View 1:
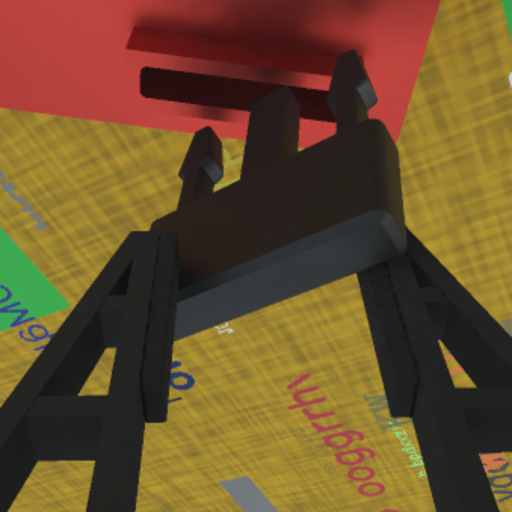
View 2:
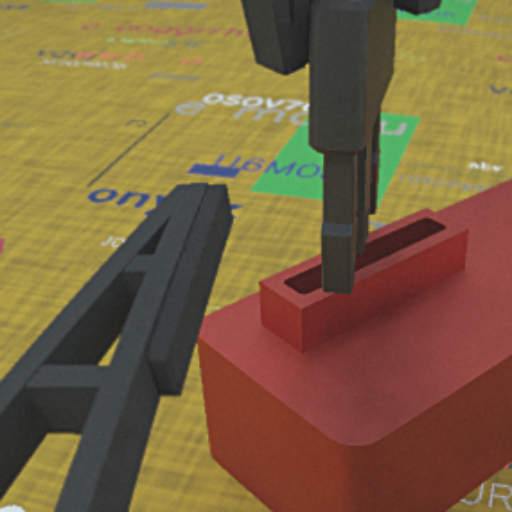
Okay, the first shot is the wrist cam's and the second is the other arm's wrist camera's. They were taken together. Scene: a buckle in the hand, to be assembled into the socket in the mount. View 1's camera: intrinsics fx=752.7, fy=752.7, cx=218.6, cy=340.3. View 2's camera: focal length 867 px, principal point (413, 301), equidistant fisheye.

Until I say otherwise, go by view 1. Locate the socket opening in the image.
(241, 95)

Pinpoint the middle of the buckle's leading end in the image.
(276, 104)

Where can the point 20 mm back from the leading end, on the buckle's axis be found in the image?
(268, 177)

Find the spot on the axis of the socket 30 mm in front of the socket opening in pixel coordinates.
(225, 204)

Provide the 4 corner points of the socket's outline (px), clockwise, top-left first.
(140, 65), (346, 93), (339, 123), (139, 97)

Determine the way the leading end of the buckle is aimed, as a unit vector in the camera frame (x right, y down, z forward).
[0.11, -0.73, 0.68]

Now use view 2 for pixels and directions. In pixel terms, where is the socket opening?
(370, 252)

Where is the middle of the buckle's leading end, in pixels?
(351, 245)

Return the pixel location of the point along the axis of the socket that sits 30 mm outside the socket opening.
(376, 81)

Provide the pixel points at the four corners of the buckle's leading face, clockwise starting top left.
(352, 204), (377, 206), (351, 294), (321, 291)

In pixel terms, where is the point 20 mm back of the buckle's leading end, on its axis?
(355, 127)

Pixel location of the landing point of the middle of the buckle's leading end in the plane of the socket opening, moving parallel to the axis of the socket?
(351, 268)

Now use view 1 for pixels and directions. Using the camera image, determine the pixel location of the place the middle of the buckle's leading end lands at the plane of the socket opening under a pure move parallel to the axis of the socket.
(277, 90)

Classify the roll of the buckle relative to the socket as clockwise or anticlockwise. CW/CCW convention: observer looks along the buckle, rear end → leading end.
Anticlockwise

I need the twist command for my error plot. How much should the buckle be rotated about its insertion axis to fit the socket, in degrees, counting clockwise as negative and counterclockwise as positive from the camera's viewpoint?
-38°

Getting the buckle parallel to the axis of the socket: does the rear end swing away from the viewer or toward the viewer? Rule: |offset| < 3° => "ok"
ok

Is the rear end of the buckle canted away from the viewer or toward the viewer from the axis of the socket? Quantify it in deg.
1° away

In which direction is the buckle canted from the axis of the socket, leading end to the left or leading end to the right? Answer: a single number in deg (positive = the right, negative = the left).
1

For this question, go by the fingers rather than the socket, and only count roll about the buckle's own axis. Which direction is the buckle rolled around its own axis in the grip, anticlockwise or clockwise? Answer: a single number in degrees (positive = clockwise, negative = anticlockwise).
-31

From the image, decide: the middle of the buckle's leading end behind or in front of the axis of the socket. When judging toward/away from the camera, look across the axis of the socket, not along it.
In front

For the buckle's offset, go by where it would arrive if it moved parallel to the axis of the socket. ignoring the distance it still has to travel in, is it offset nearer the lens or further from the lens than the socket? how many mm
nearer the lens, 1.4 mm

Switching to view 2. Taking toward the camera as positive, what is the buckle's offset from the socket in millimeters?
5.1 mm

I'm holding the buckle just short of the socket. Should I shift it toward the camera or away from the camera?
I should shift it away from the camera.
